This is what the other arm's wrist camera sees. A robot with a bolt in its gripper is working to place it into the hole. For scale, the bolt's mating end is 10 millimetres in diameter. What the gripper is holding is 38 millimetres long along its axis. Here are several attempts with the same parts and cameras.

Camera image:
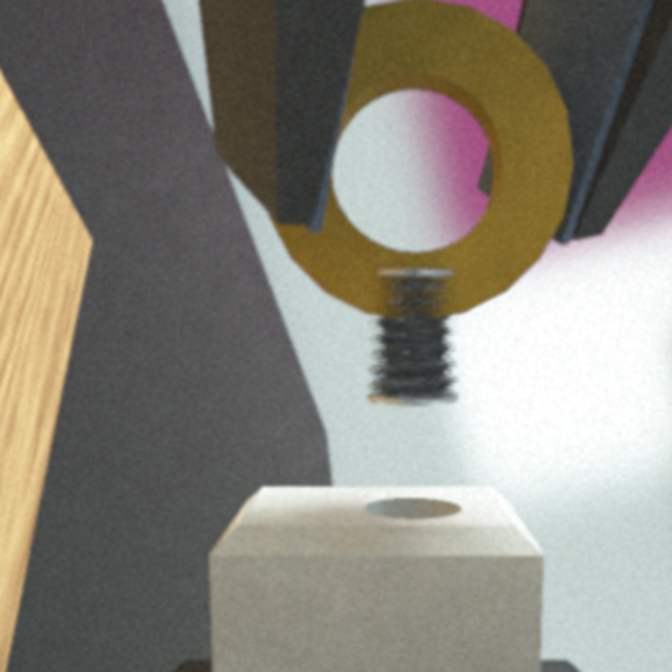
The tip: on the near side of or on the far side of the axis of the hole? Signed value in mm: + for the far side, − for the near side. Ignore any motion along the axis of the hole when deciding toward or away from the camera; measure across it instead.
0.0

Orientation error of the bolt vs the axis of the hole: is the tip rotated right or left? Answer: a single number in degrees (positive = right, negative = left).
0
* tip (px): x=413, y=401

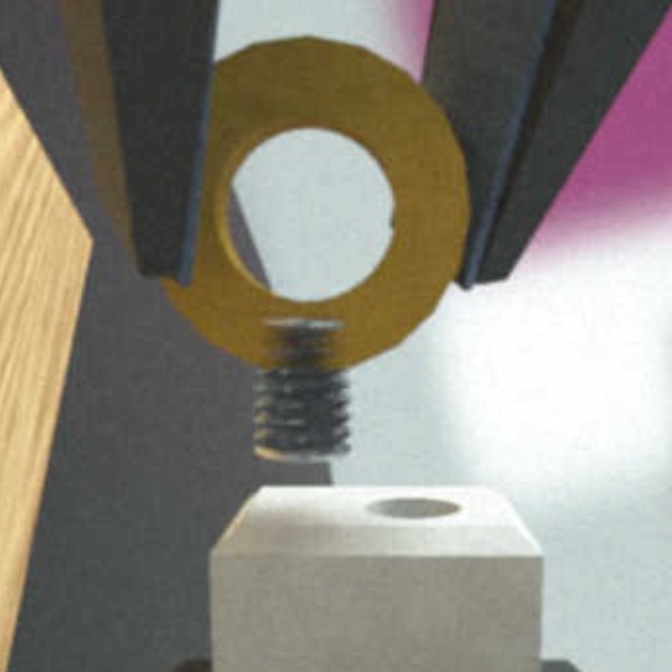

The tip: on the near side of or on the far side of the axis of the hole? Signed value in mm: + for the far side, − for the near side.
-4.3

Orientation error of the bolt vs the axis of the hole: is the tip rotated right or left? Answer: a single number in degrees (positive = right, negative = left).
-2
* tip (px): x=303, y=454

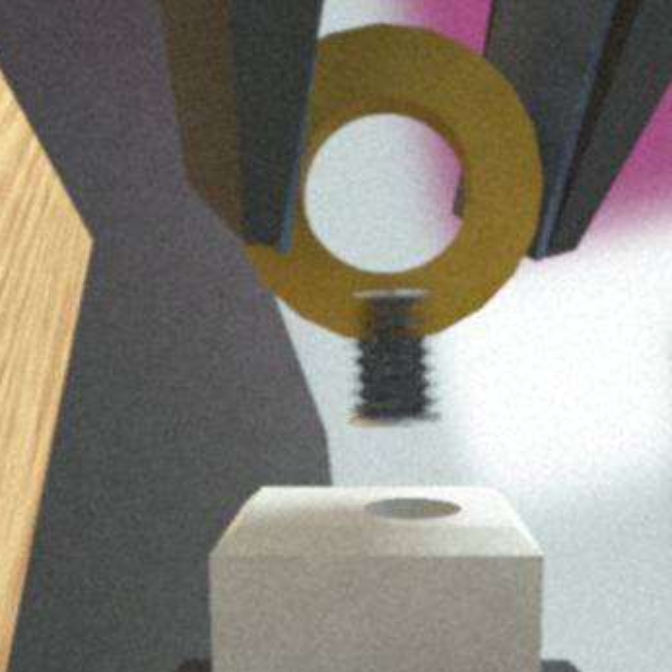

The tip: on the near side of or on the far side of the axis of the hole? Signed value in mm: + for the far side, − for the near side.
-1.1

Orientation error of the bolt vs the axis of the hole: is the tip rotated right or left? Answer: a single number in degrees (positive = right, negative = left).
3
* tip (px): x=395, y=422

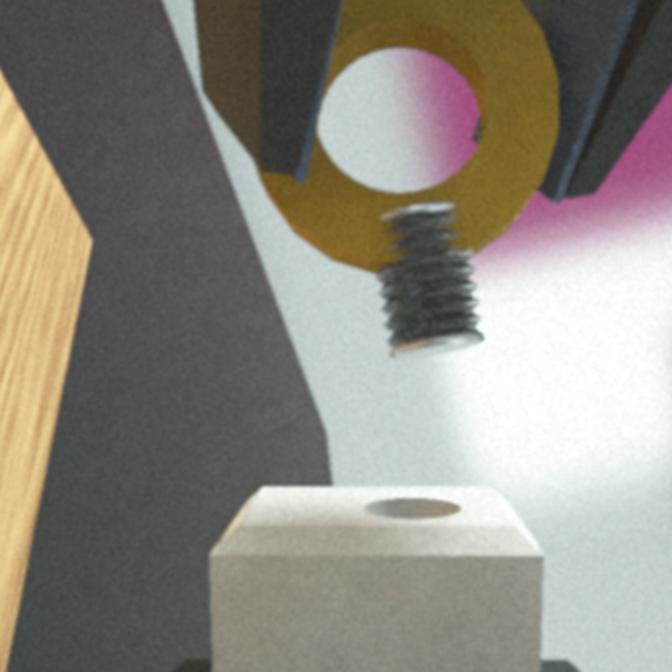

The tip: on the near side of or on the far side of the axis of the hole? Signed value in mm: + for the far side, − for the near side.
-3.9

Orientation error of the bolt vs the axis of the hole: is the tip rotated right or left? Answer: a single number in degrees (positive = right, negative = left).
10
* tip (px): x=437, y=350
